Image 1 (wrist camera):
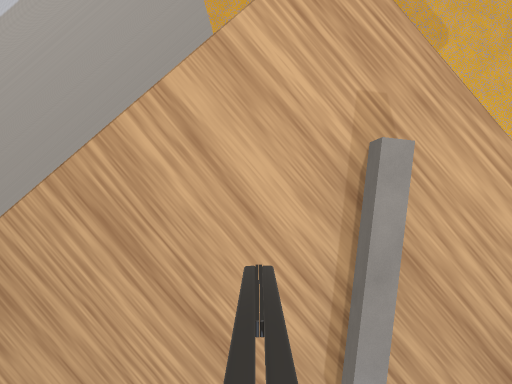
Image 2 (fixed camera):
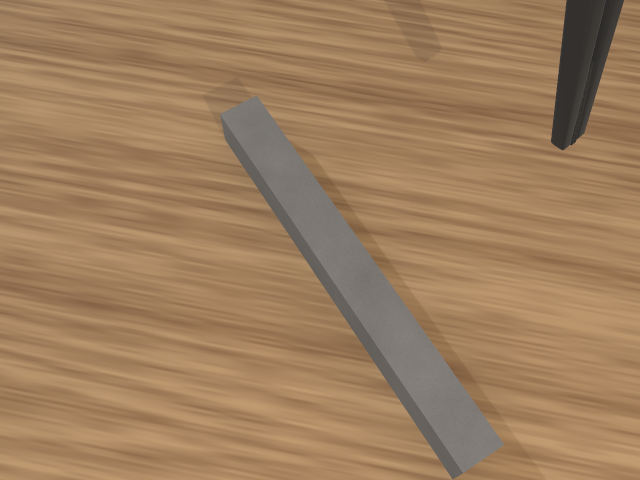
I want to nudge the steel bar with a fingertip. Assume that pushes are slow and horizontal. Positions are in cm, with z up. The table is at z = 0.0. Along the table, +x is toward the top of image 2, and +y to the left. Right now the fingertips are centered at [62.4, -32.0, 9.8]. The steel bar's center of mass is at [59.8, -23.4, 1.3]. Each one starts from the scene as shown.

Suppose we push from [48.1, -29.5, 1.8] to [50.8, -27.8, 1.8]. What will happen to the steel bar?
It slides along with almost no turn.

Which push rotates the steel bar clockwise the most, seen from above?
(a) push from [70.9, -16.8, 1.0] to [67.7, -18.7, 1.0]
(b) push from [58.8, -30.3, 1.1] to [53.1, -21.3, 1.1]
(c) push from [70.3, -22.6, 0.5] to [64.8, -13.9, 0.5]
(b)

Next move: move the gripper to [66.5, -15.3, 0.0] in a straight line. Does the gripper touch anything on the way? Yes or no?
Yes

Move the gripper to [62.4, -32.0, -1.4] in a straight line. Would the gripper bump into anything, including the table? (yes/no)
yes

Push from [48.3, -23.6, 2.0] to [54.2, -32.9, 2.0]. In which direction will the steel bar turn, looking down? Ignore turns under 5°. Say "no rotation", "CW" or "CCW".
CCW

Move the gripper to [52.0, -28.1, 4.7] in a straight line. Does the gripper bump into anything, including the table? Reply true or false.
false
